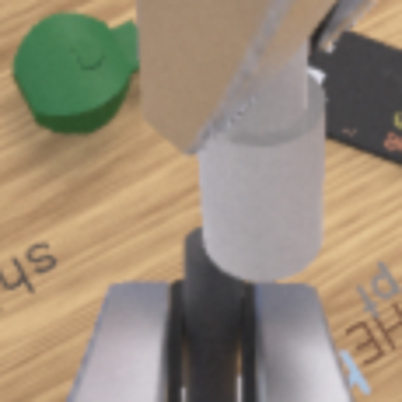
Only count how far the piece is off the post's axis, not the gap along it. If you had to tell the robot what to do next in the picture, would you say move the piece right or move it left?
I'd say move it left.
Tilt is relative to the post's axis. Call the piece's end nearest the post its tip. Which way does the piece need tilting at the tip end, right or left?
Left
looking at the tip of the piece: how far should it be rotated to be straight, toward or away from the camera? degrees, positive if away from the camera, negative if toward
-4°
